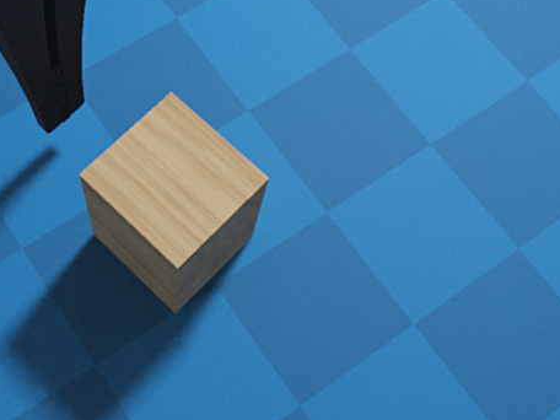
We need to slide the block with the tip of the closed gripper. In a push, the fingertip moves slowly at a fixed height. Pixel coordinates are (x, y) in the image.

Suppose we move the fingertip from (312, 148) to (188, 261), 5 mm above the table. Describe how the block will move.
It slides, and turns clockwise by about 50° (seen from above).
